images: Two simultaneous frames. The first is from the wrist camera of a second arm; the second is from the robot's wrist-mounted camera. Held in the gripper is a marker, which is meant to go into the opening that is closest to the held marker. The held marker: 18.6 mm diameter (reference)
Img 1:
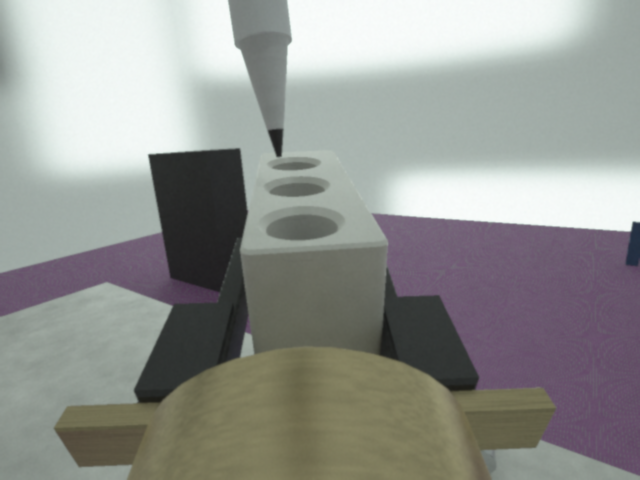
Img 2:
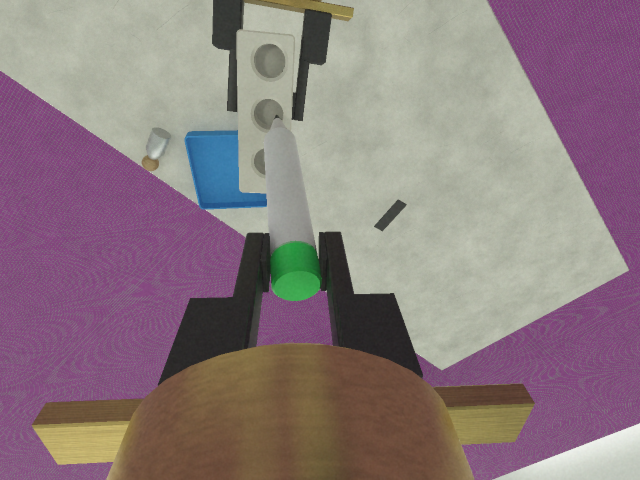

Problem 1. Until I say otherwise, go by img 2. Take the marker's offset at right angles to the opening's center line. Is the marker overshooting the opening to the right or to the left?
right
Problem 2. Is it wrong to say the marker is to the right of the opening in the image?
No
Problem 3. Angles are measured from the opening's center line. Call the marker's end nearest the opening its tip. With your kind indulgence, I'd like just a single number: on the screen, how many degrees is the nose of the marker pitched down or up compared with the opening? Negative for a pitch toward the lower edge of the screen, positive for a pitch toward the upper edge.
+16°
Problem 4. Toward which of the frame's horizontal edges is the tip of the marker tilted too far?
Toward the top edge
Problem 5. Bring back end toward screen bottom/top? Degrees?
Toward screen top, 16°
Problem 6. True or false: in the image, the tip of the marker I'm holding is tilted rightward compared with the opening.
False
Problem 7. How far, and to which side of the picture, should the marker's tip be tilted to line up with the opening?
3° to the right
